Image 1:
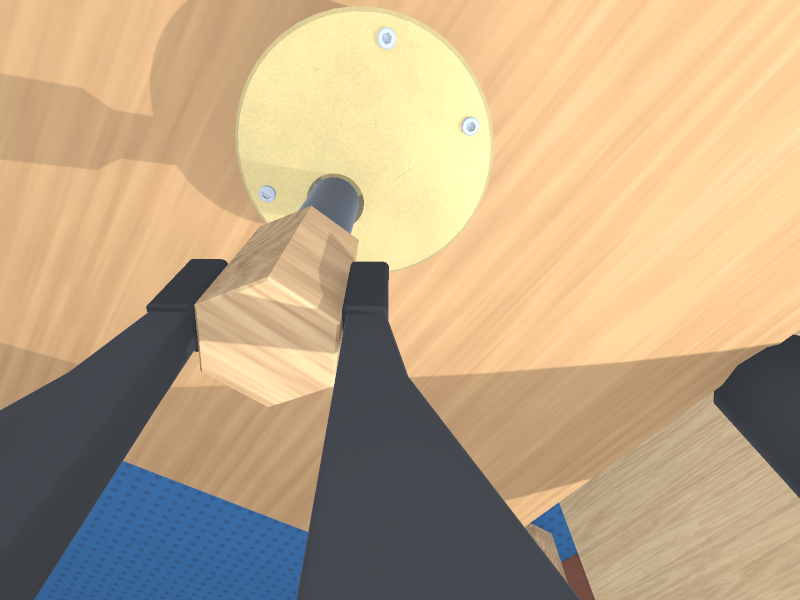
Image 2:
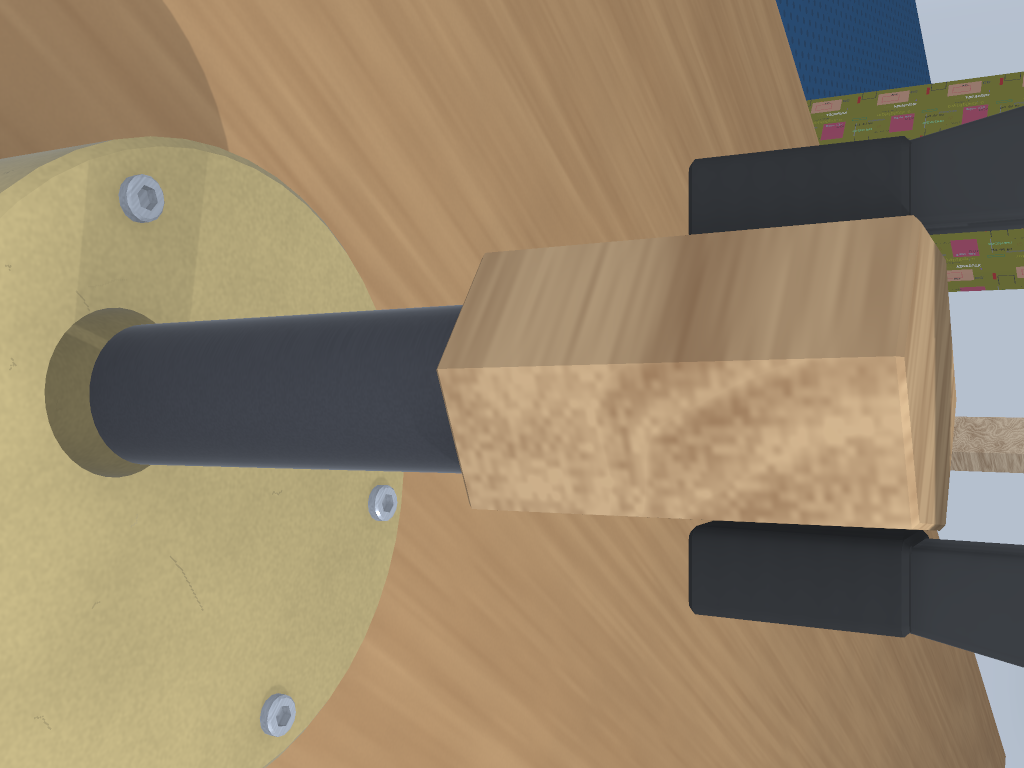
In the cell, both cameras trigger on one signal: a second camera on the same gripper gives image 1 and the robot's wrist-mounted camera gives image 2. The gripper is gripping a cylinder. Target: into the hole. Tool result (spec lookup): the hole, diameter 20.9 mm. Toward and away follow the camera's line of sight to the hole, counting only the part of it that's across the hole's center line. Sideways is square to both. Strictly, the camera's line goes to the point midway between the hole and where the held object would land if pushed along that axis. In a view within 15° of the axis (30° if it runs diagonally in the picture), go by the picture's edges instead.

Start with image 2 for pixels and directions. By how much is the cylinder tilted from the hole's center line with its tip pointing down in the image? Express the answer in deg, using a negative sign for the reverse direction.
0.9
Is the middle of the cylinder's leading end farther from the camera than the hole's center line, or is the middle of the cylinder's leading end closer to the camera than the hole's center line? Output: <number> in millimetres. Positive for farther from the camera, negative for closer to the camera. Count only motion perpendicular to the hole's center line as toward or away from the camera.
1
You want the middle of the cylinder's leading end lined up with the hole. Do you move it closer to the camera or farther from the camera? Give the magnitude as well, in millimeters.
1 mm closer
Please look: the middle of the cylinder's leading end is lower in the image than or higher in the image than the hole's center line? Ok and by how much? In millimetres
0 mm
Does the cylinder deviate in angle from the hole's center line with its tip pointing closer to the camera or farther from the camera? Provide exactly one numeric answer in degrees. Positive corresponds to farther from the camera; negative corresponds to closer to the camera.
-1.1
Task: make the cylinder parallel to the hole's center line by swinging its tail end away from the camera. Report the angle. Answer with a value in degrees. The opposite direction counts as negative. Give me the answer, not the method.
-1.1
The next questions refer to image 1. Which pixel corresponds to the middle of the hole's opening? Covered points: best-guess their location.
(335, 202)
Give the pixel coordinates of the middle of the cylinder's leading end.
(335, 199)
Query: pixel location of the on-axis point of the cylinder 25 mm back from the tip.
(325, 222)
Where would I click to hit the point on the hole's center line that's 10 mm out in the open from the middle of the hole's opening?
(332, 211)
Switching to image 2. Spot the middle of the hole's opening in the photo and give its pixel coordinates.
(119, 392)
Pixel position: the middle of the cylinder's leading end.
(136, 394)
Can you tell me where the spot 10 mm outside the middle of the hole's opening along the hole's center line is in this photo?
(176, 392)
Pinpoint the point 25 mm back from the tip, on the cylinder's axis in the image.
(292, 392)
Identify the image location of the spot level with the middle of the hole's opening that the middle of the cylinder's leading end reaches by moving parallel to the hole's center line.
(128, 394)
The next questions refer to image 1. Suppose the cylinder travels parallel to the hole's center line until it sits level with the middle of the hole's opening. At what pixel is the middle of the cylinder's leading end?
(336, 198)
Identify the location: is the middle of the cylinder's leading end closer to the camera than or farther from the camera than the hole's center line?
Closer
